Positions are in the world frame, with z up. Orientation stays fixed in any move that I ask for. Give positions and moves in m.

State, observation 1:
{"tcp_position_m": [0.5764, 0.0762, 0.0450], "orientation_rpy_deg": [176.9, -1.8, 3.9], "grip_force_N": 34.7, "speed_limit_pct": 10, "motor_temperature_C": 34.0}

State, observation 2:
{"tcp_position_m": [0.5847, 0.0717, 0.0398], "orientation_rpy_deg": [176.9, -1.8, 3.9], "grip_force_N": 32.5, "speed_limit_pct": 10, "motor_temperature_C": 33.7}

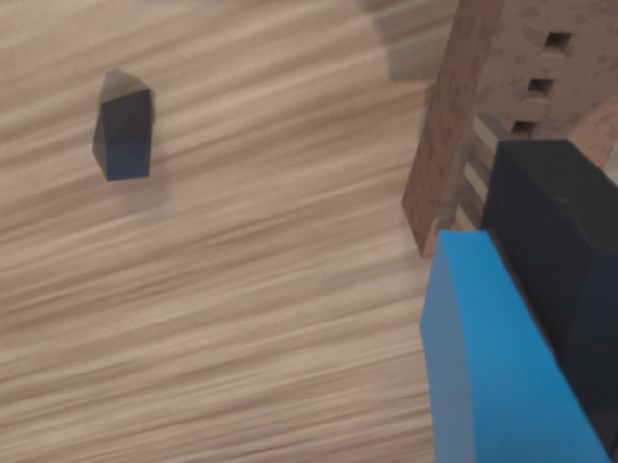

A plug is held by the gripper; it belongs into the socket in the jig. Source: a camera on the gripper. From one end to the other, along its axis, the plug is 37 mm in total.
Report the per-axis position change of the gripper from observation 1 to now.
[0.0083, -0.0045, -0.0052]
